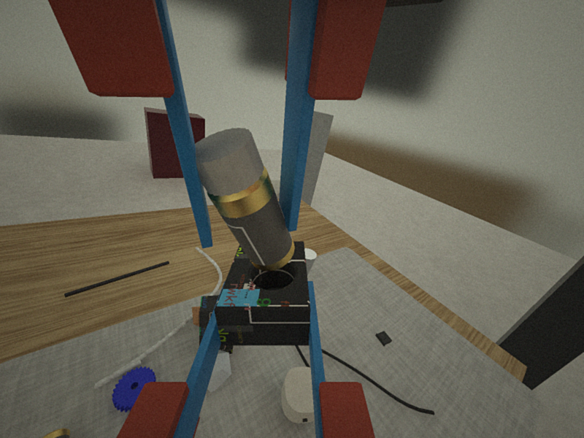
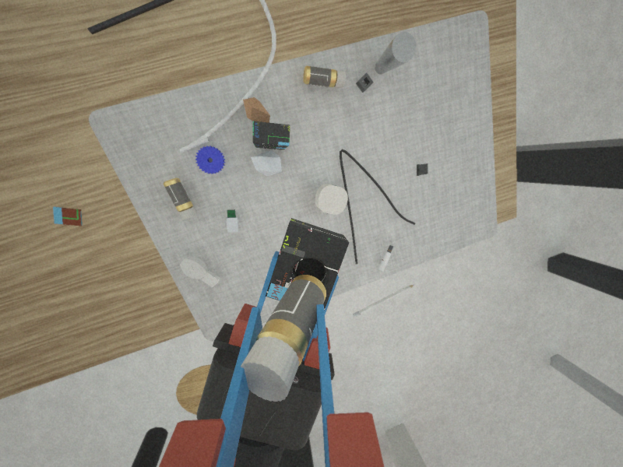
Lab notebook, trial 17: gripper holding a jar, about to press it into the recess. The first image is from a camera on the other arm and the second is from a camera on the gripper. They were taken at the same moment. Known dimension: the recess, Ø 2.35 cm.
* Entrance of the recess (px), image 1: [273, 271]
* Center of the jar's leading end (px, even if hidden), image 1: [273, 252]
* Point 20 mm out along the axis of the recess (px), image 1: [271, 238]
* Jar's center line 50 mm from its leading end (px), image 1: [230, 166]
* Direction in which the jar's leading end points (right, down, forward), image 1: [0.23, 0.70, 0.68]
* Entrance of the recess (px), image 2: [309, 276]
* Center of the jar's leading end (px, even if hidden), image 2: [309, 288]
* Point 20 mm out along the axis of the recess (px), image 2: [309, 289]
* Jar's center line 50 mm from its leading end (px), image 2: [272, 362]
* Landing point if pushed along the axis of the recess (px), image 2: [309, 279]
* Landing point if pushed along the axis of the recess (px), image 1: [274, 274]
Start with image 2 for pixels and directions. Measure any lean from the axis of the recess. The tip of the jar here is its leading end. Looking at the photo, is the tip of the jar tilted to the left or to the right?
To the right.
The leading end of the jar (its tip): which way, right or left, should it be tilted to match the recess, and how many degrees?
Left, 19°
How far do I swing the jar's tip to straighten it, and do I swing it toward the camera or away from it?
14°, away from the camera
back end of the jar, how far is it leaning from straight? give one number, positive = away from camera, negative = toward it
+14°
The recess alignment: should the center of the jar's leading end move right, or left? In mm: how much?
Right, 0.1 mm
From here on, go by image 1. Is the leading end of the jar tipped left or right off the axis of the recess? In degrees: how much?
Right, 15 deg
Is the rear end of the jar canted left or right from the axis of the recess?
Left
